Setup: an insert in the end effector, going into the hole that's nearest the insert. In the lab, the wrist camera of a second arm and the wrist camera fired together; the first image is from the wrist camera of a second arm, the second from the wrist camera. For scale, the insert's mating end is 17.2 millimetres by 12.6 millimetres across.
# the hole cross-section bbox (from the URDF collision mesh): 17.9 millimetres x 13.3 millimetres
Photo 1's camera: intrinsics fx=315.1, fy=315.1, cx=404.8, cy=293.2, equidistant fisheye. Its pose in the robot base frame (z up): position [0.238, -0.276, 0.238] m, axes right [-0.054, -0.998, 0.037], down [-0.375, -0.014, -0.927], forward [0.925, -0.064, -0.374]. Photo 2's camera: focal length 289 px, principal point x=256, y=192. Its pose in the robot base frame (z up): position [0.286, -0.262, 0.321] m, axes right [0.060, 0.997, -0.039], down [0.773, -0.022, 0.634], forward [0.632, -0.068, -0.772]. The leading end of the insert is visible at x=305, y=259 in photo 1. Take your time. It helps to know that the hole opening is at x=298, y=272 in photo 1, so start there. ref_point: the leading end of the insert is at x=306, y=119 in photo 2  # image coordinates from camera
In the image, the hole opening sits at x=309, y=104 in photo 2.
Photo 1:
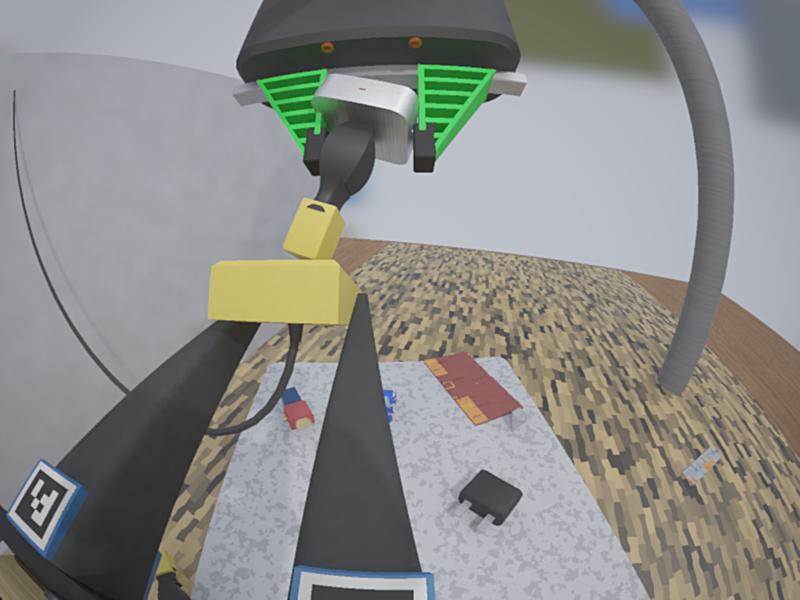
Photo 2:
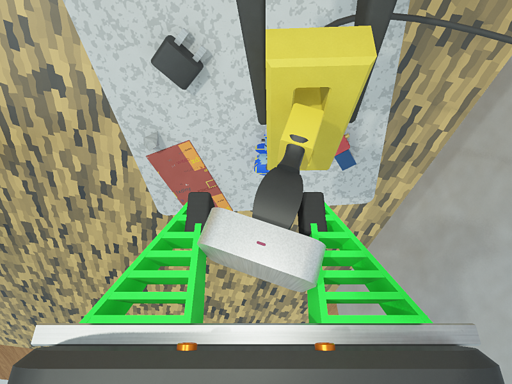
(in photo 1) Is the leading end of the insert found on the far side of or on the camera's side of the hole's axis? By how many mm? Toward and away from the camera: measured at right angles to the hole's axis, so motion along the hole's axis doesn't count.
far side, 2.7 mm
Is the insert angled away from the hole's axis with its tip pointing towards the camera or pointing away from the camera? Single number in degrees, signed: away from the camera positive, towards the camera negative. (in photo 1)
7
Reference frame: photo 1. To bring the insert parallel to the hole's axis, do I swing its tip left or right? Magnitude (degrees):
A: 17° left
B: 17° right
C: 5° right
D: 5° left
B
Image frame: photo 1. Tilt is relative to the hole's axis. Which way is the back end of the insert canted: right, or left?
It's canted right.
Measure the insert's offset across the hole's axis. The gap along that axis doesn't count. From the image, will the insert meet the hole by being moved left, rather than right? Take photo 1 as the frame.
Yes
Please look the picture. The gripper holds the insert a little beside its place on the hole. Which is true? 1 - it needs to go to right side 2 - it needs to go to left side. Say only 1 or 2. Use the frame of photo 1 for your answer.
2
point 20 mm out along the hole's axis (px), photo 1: x=302, y=215
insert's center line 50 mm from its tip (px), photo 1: x=358, y=138
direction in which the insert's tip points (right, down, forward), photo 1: [-0.33, 0.94, -0.10]
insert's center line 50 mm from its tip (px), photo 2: x=268, y=229
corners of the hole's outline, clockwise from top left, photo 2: x=295, y=89, x=330, y=88, x=322, y=117, x=292, y=117
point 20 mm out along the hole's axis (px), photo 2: x=313, y=145
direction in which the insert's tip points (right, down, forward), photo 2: [0.33, -0.87, 0.36]
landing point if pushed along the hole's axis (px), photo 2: x=305, y=109
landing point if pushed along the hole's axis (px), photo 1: x=304, y=274
